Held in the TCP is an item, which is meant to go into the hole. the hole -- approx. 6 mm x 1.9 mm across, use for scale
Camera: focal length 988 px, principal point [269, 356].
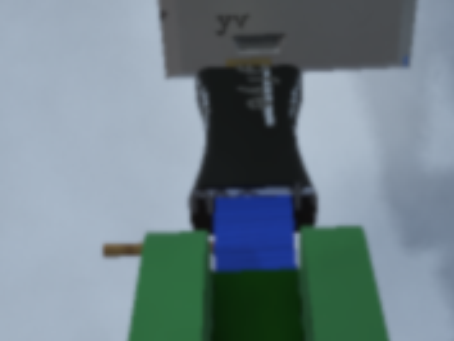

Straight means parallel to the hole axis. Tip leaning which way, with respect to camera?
Away from the camera.

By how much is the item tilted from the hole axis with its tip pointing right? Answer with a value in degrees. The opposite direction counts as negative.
2
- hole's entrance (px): [258, 43]
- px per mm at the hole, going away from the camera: 7.9
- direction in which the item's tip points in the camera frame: [-0.03, -0.67, 0.74]
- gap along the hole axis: 3.4 mm
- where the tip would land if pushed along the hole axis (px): [246, 46]
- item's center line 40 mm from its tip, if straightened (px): [274, 328]
